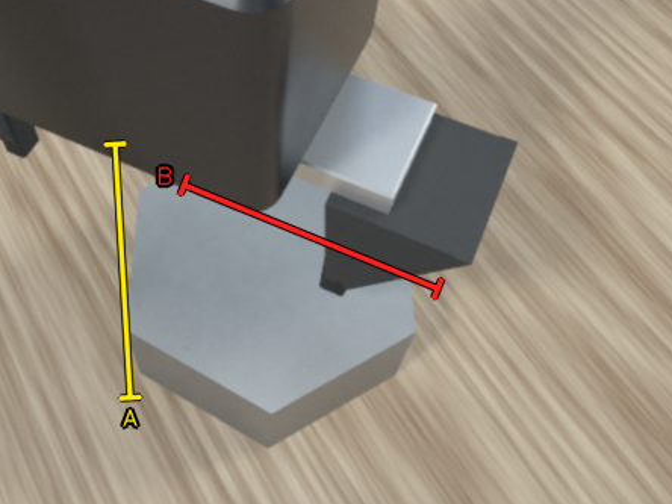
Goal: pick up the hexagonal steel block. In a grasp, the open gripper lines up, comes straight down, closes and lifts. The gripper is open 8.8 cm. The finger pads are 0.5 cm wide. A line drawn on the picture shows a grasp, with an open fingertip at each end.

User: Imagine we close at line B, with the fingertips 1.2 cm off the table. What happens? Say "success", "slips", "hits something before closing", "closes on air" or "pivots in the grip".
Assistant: slips
